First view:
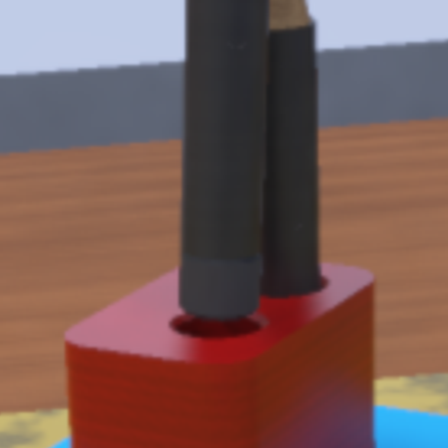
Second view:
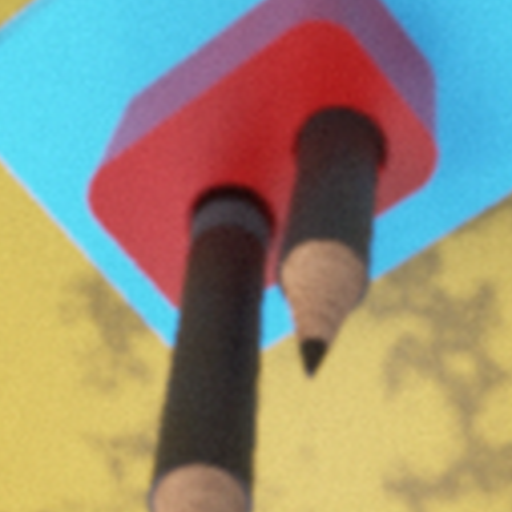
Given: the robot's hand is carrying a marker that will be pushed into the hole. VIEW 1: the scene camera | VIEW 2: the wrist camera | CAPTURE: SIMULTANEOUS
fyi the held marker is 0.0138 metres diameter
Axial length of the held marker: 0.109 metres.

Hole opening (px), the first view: [218, 323]

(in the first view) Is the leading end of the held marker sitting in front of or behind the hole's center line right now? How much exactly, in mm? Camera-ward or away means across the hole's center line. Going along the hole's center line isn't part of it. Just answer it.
In front, 0.7 mm
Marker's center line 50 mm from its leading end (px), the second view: [214, 377]

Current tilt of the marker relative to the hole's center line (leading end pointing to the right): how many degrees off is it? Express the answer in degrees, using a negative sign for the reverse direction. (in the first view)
-3

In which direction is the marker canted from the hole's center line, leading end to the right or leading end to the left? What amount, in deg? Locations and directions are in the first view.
Left, 3 degrees

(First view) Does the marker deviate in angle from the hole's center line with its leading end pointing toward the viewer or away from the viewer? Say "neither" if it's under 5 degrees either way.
neither

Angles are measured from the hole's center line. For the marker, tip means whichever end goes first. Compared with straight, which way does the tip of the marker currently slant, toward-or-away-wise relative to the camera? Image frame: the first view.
Toward the camera
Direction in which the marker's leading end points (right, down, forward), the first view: [0.00, 0.95, 0.31]
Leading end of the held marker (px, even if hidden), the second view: [229, 233]
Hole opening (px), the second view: [231, 224]
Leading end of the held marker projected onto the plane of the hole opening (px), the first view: [219, 324]
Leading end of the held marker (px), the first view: [218, 311]
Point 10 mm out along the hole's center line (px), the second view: [225, 249]
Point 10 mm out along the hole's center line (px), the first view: [216, 267]
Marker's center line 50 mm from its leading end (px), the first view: [227, 20]
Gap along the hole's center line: 2.4 mm
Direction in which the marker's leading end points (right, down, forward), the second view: [0.03, -0.45, 0.89]
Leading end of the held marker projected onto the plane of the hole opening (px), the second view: [231, 228]
